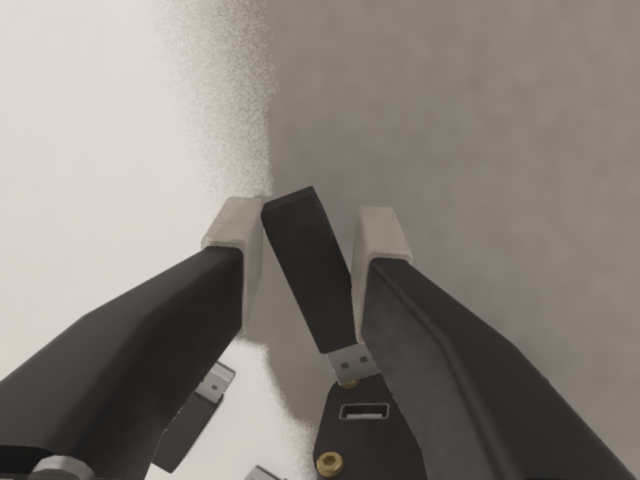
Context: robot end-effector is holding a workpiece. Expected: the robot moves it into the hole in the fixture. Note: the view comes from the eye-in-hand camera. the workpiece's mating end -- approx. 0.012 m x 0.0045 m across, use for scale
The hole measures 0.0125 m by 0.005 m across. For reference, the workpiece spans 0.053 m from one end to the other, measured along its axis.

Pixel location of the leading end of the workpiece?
(360, 374)

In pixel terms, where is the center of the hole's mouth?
(364, 411)

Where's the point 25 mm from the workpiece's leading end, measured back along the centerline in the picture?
(328, 297)

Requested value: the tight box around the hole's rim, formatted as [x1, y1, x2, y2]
[340, 404, 387, 418]

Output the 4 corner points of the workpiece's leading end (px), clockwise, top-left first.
(339, 375), (380, 362), (382, 372), (340, 385)

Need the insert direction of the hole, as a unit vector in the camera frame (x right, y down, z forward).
[0.19, 0.92, 0.36]

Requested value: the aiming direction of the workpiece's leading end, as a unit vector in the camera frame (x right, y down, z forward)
[0.36, 0.87, 0.33]

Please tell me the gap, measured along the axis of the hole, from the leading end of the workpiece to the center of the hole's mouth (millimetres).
10.6

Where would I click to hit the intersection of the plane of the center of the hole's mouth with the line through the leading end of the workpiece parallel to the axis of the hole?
(366, 405)

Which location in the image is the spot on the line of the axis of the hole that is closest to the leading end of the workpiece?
(358, 379)

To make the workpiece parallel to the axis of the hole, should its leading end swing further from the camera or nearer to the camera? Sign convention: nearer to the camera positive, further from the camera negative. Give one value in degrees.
-0.8

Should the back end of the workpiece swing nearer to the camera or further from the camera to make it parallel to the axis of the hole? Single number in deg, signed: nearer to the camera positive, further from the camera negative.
0.8

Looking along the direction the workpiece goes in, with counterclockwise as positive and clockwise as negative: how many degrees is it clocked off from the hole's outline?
10.6°

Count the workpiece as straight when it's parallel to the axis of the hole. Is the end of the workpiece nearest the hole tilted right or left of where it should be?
right

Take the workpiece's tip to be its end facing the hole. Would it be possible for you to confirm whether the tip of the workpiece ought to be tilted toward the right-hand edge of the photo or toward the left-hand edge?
It ought to be tilted toward the left-hand edge.

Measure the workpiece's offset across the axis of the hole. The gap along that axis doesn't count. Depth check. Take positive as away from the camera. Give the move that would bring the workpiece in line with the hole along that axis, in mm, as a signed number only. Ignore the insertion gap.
-2.1

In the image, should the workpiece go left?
Yes

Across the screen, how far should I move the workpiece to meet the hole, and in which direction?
1.0 mm to the left
